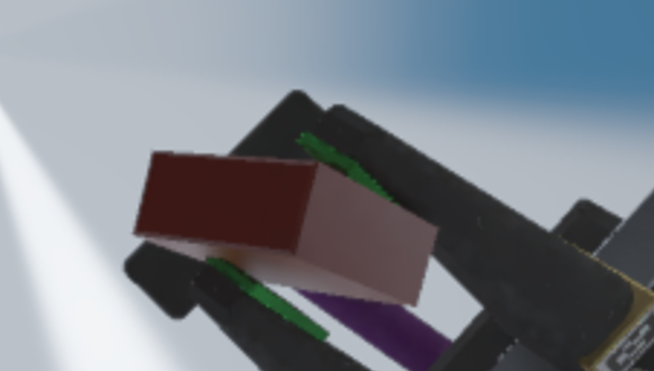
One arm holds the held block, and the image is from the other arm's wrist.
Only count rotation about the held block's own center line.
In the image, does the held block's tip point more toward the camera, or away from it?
Toward
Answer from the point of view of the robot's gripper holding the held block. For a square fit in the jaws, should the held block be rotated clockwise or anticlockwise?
Anticlockwise
